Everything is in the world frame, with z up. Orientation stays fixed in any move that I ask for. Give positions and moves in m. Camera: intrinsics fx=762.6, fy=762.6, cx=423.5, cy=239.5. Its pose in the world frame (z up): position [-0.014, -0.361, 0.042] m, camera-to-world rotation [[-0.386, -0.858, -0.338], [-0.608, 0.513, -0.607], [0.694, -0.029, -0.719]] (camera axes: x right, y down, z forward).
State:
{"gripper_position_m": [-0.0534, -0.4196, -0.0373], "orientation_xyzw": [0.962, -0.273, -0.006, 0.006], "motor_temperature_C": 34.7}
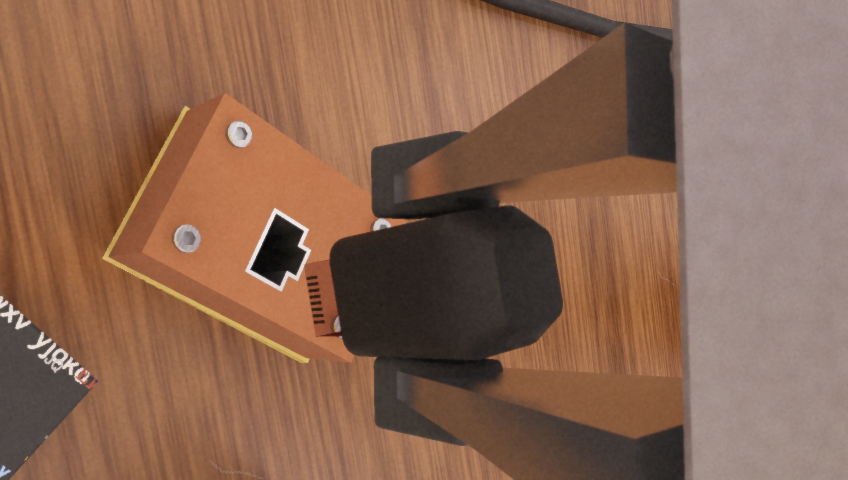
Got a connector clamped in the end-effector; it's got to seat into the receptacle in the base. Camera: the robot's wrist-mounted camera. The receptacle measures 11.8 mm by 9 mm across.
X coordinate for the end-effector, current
-0.0534 m
